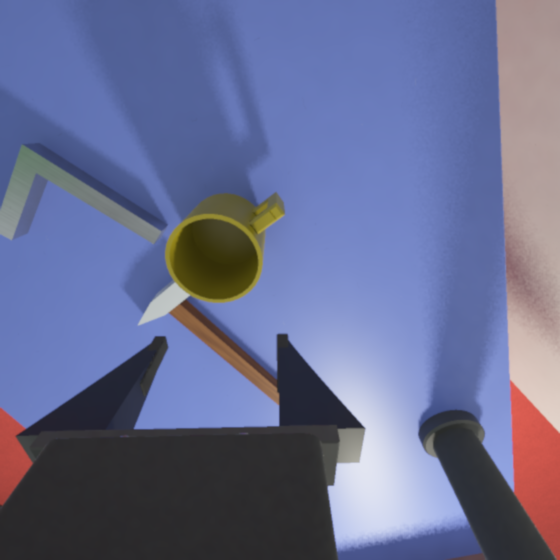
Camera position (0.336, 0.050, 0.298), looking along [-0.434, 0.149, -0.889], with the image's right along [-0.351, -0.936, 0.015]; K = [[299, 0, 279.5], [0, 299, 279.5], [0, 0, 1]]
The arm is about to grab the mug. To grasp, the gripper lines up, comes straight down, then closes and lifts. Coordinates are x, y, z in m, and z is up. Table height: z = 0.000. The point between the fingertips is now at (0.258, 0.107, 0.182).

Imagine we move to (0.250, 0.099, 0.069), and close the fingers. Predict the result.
It's held firmly, and lifts cleanly.

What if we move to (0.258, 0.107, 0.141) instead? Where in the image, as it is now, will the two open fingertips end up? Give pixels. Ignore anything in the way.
(189, 298) and (276, 296)

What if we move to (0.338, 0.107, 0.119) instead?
(130, 163) and (225, 162)

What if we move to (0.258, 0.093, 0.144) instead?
(209, 293) and (299, 291)

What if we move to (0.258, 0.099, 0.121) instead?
(207, 279) and (287, 277)

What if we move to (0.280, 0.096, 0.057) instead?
(214, 220) and (279, 218)

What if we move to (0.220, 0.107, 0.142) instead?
(216, 345) and (296, 343)

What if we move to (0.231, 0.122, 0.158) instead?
(182, 356) and (269, 354)

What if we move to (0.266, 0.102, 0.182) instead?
(169, 326) and (281, 323)
